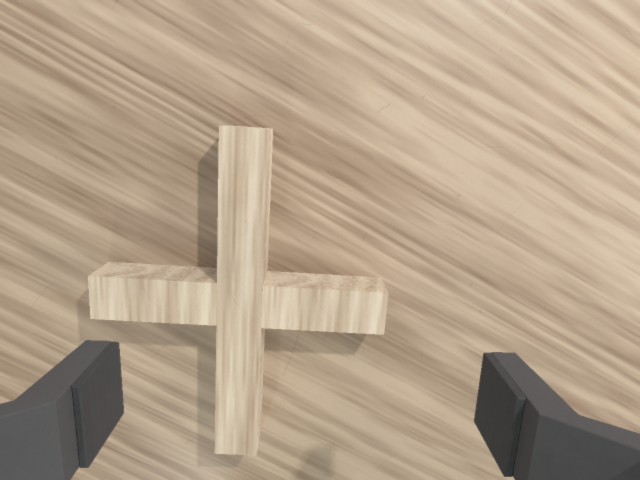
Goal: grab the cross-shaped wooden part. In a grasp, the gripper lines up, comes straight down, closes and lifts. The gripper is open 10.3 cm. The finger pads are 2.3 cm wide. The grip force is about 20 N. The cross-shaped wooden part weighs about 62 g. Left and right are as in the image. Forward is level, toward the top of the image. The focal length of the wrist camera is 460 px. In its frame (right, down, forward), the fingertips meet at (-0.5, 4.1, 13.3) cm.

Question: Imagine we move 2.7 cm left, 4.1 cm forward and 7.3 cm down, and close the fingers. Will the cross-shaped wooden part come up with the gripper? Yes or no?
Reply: Yes

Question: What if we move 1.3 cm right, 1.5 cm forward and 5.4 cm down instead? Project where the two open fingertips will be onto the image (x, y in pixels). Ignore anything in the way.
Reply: (205, 270) and (465, 278)
